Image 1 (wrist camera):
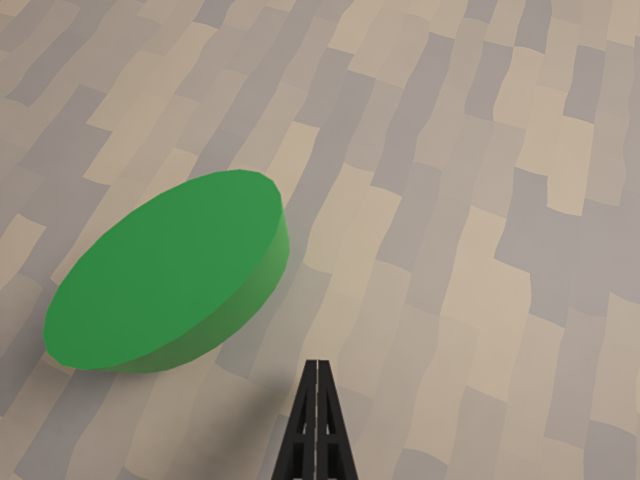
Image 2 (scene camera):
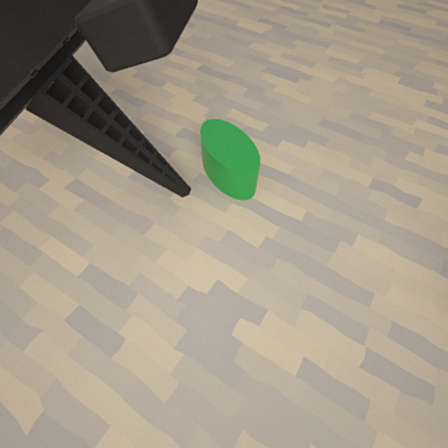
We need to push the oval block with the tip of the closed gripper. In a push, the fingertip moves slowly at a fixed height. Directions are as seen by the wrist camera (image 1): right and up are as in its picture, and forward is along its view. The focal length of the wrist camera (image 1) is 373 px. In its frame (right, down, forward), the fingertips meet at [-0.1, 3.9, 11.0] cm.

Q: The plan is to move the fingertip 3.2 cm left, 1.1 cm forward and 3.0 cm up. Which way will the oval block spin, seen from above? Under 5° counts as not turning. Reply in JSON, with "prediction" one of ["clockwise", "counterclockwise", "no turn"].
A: {"prediction": "counterclockwise"}

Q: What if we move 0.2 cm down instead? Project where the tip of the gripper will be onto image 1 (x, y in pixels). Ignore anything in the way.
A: [317, 377]
